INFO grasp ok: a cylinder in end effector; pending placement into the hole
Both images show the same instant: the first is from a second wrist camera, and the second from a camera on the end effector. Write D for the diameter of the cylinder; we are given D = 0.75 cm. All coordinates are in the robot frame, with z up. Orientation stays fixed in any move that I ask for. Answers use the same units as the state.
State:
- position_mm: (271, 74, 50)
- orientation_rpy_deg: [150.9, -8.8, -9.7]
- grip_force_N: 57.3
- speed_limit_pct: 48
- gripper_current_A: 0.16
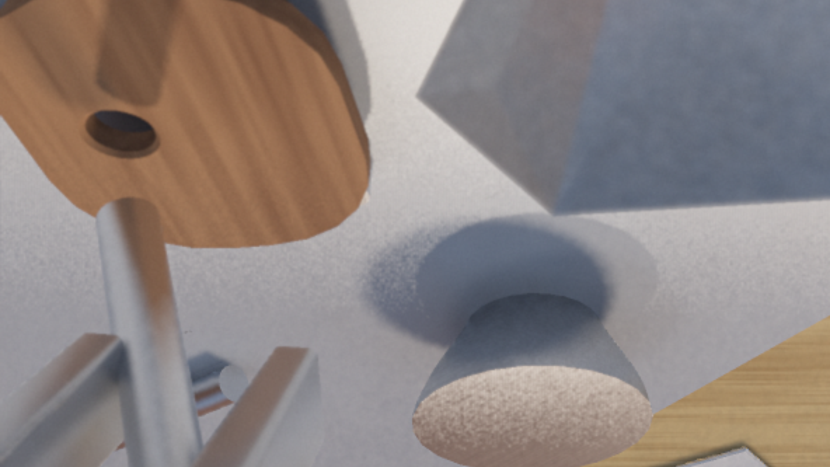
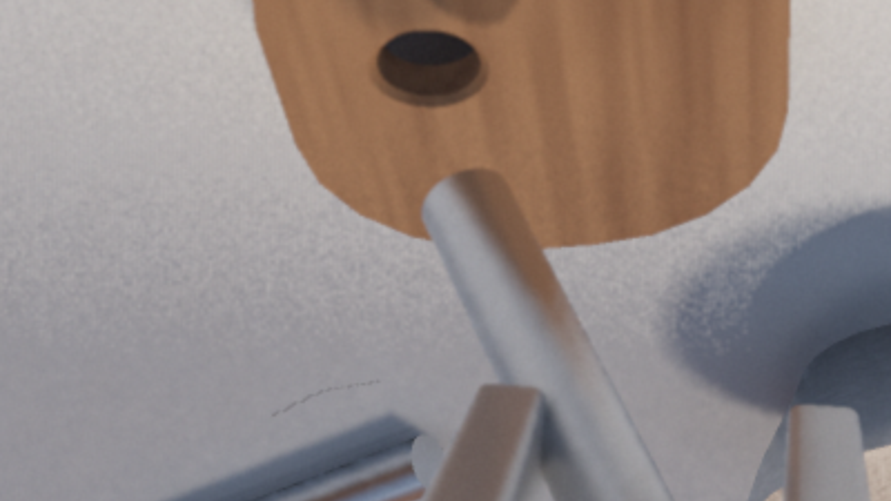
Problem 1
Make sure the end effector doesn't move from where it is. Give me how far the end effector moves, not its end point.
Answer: (0, 0, 0)

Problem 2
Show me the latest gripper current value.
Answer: 0.16 A

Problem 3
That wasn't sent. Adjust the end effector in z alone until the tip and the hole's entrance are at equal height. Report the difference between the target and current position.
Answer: (0, 0, -13)
